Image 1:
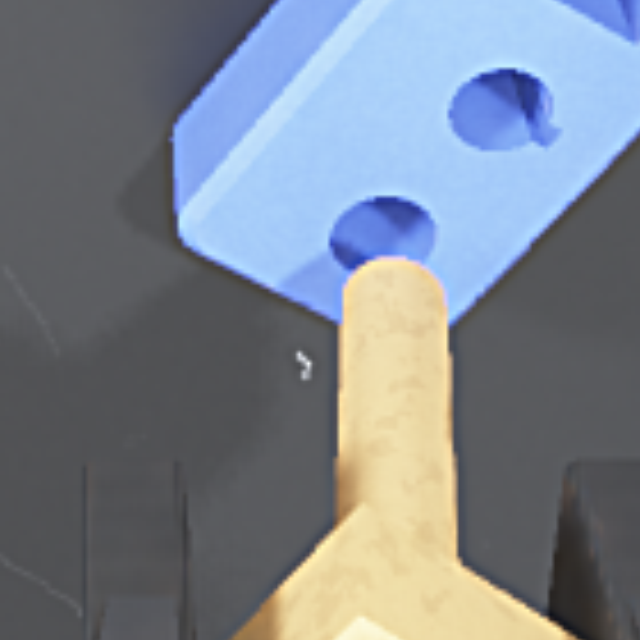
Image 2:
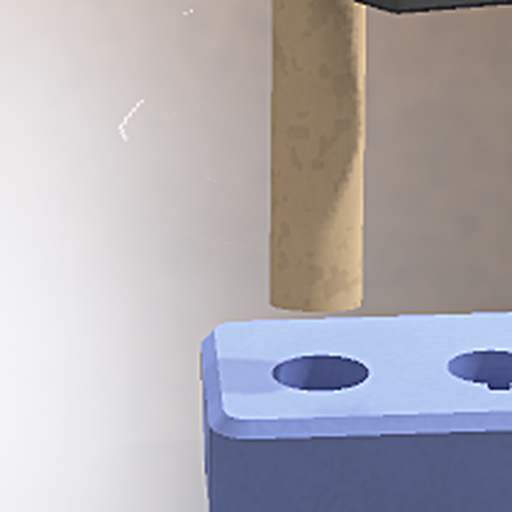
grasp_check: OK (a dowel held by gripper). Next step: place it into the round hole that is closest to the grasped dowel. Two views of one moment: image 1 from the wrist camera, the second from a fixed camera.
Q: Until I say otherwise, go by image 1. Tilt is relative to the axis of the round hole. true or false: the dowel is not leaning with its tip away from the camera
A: false

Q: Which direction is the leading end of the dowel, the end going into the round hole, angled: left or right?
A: right

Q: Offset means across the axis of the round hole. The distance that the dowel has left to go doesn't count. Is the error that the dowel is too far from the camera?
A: Yes

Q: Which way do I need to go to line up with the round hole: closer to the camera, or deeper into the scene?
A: Closer to the camera.
